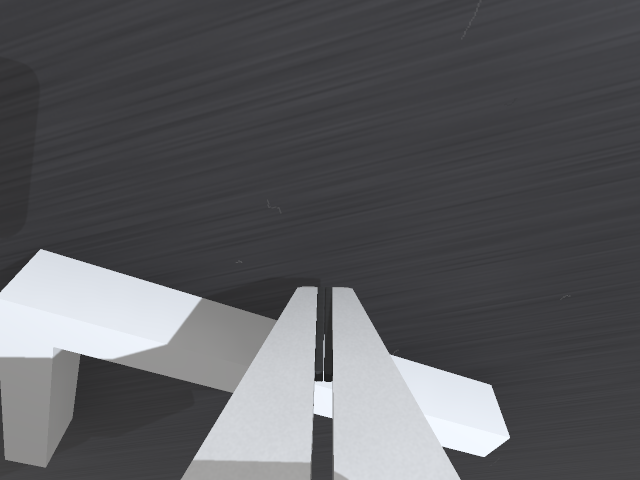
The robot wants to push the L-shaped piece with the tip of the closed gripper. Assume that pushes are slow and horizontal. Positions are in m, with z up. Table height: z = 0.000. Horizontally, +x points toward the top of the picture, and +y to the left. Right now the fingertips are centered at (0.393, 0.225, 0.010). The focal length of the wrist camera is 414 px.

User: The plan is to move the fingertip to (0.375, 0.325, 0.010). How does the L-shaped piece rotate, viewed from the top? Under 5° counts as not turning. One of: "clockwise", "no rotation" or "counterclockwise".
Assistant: counterclockwise

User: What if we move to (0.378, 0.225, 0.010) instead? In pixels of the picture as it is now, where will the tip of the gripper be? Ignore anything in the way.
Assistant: (324, 326)

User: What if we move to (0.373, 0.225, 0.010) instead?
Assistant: (324, 335)
